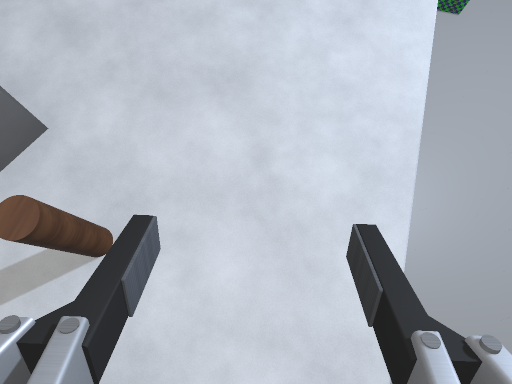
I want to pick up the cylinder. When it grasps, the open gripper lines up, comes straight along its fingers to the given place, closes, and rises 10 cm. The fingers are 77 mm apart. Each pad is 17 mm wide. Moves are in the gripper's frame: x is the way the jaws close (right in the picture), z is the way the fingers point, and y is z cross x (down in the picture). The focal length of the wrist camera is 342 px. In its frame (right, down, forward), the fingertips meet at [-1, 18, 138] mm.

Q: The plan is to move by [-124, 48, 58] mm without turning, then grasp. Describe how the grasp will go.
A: It's held firmly, and lifts cleanly.

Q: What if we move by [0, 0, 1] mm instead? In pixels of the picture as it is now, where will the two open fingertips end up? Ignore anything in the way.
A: [159, 231] and [348, 239]

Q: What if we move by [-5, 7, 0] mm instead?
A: [148, 245] and [334, 252]

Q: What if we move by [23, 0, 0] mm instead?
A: [215, 235] and [405, 243]
